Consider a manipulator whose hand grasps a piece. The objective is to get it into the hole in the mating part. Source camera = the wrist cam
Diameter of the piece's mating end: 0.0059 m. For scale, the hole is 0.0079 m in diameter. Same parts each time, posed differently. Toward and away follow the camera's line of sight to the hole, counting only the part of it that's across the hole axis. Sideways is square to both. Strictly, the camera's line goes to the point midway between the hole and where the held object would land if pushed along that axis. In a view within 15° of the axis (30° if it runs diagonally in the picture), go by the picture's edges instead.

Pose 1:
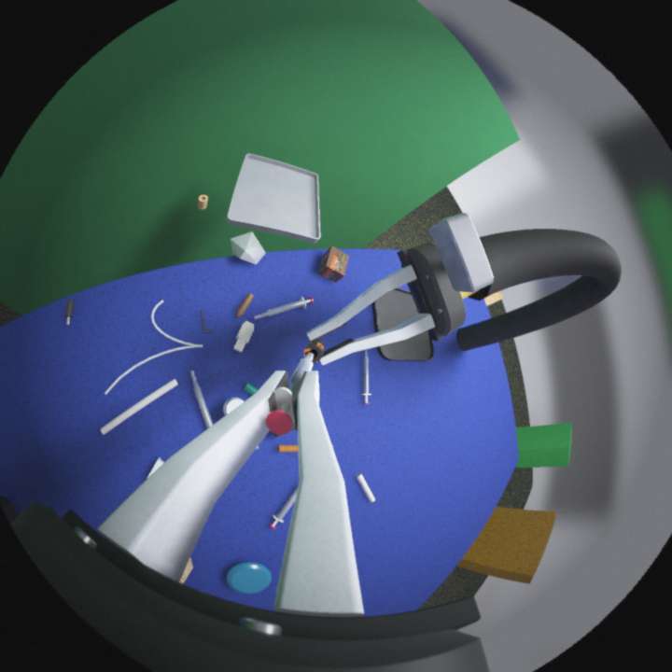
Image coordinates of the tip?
(310, 355)
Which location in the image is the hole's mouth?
(313, 353)
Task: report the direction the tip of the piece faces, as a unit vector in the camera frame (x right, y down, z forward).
[0.00, -0.23, 0.97]

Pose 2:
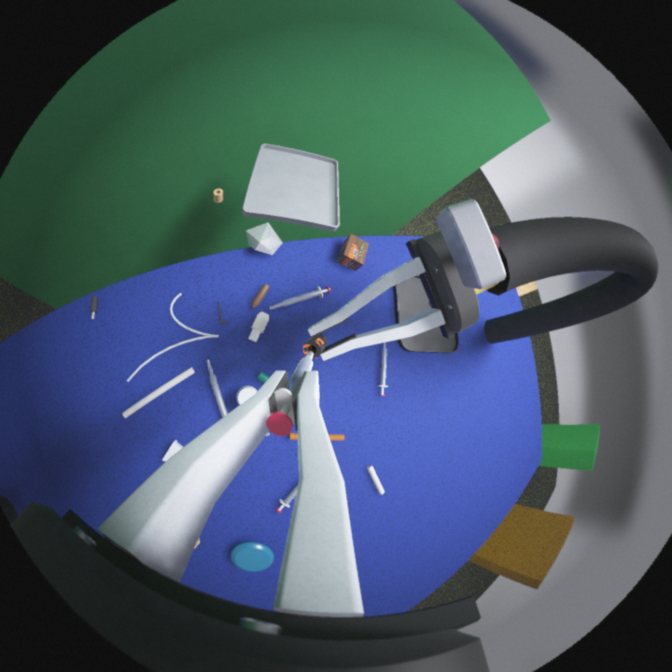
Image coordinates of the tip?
(310, 354)
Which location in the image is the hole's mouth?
(312, 349)
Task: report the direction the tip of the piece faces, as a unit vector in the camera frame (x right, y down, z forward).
[0.00, -0.25, 0.97]

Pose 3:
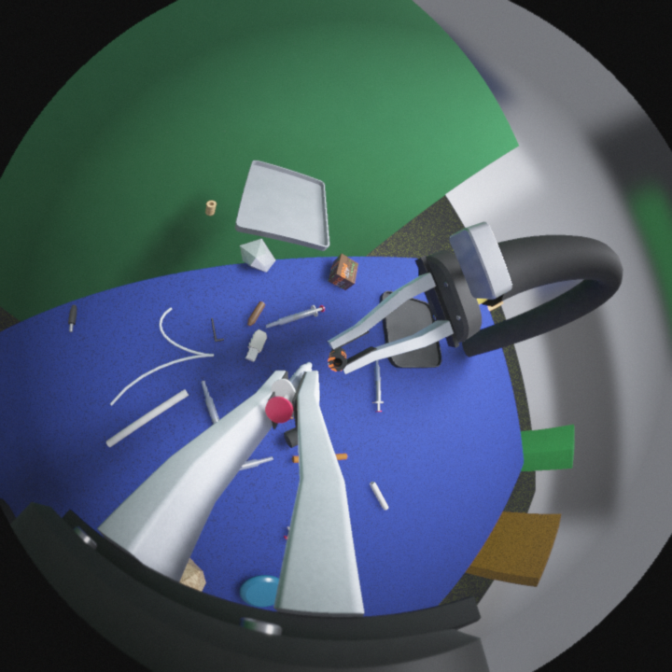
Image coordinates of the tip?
(308, 365)
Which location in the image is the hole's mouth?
(337, 362)
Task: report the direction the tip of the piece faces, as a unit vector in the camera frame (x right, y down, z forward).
[-0.02, -0.09, 1.00]

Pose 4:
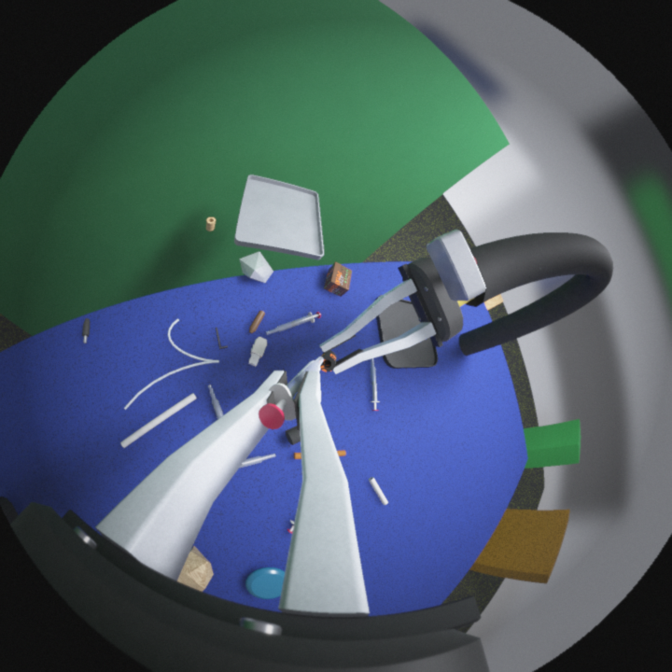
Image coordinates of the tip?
(320, 359)
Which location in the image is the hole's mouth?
(327, 363)
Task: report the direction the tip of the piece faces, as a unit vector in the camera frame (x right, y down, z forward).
[0.11, -0.17, 0.98]

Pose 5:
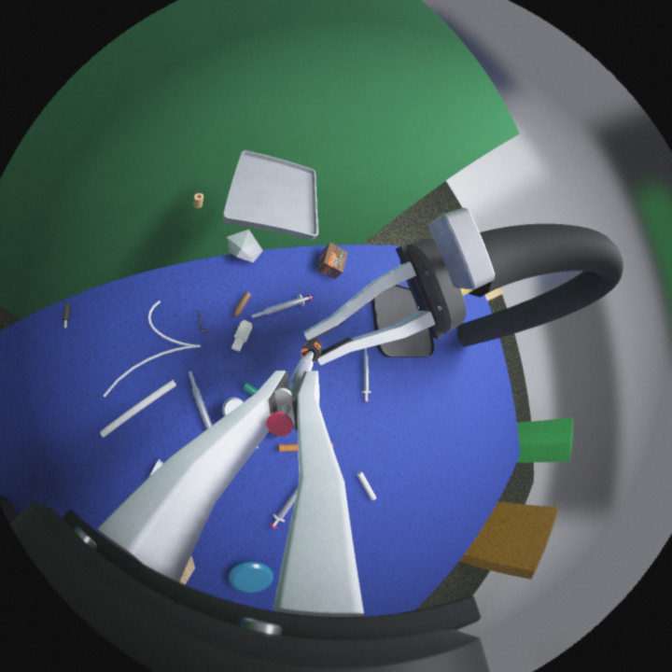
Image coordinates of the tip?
(310, 354)
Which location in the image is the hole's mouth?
(310, 353)
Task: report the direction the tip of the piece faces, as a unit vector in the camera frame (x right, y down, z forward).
[0.00, -0.25, 0.97]

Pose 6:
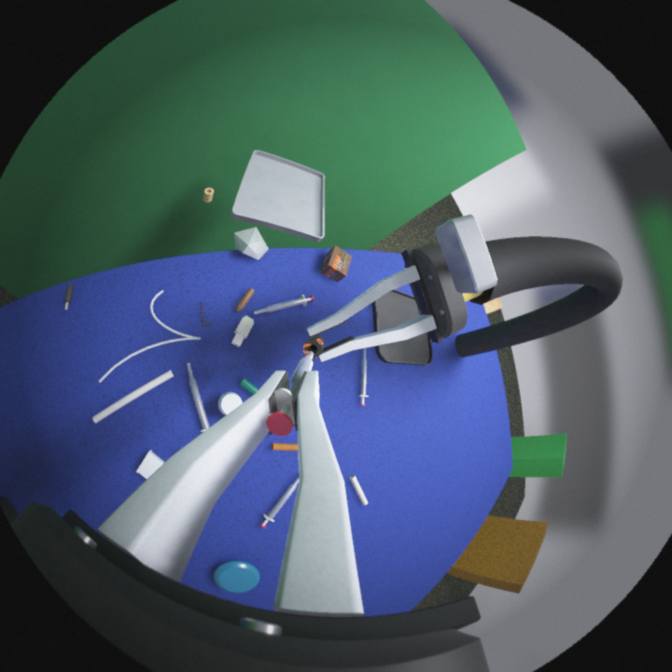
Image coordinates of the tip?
(310, 354)
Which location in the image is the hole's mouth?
(312, 349)
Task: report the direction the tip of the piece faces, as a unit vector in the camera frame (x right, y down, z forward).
[0.00, -0.25, 0.97]

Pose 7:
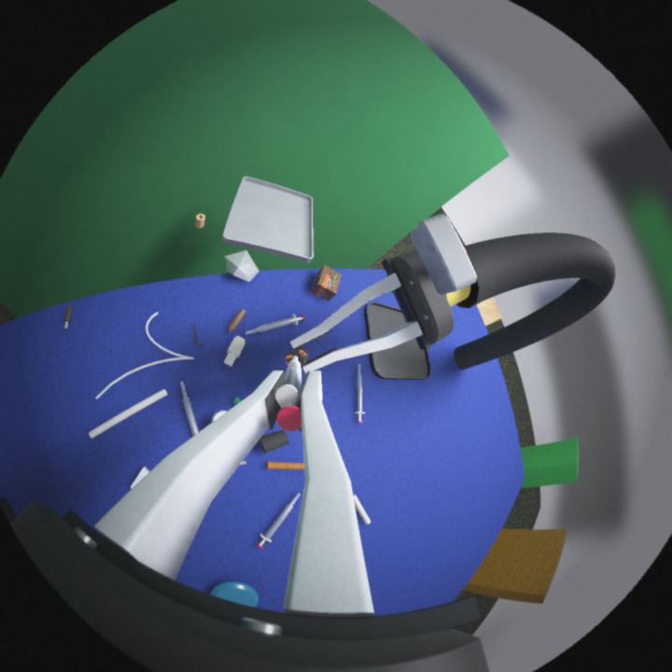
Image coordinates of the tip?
(294, 358)
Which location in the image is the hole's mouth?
(295, 360)
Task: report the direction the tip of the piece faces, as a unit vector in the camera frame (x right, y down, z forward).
[-0.18, -0.18, 0.97]

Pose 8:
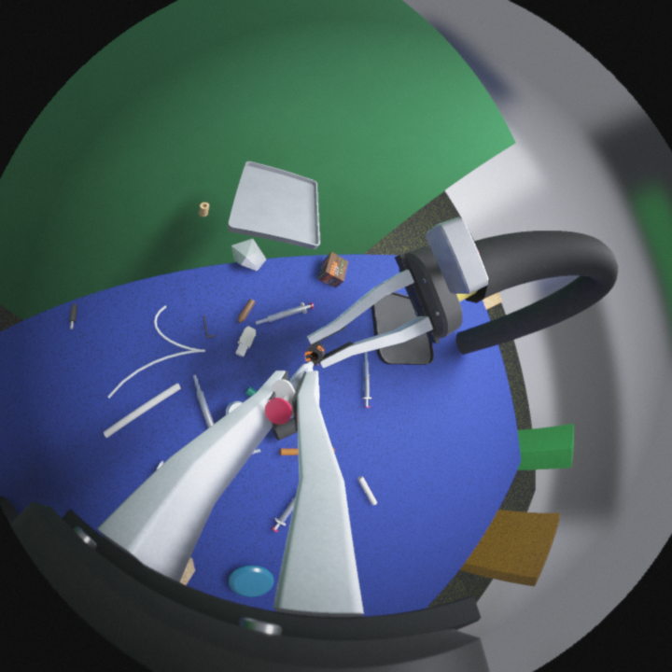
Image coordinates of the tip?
(310, 364)
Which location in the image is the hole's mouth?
(313, 356)
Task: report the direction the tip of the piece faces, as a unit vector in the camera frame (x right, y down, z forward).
[0.00, -0.10, 0.99]
